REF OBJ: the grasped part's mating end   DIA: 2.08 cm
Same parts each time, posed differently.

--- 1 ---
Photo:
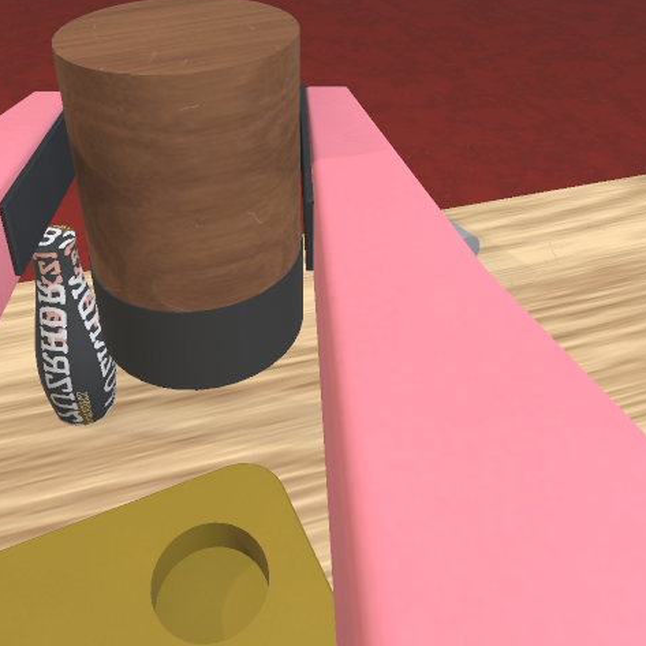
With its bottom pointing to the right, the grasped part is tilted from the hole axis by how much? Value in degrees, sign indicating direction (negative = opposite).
0
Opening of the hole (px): (210, 578)
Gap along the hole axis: 52.9 mm

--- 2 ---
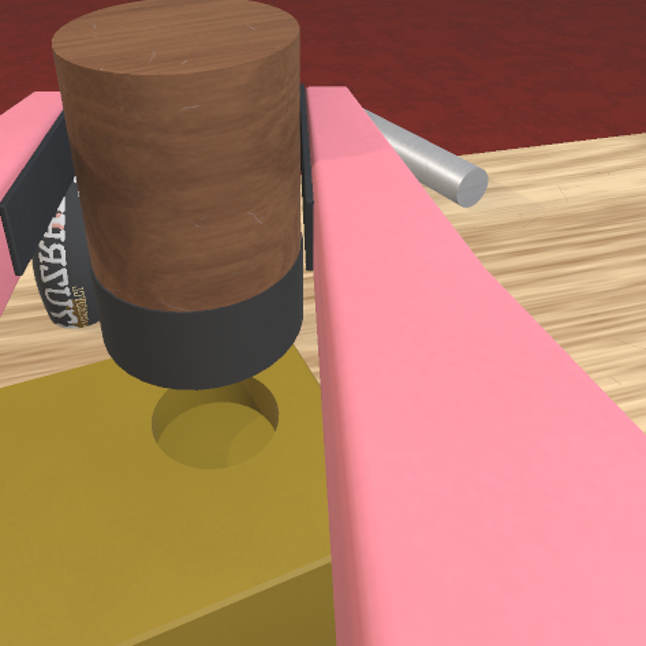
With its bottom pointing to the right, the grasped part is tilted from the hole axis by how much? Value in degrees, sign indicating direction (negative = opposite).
2
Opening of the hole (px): (215, 415)
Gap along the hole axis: 17.2 mm

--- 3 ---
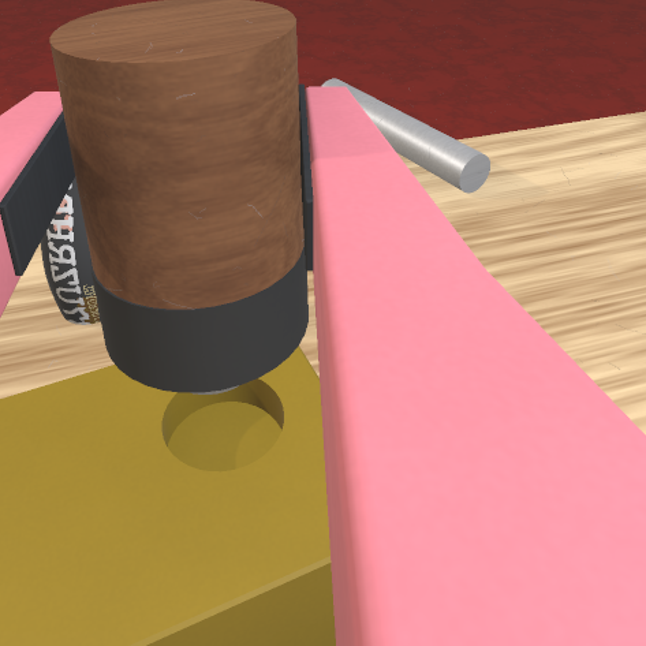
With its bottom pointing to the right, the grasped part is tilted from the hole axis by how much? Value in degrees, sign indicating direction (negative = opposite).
1
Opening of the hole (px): (223, 417)
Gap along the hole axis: 22.1 mm

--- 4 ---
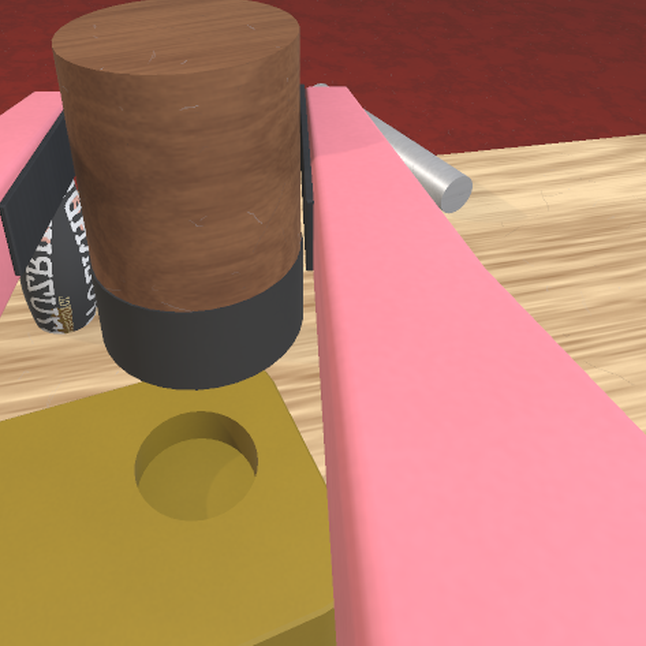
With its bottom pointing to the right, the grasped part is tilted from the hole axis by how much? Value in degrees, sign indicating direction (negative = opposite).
3
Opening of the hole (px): (196, 461)
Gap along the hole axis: 28.8 mm
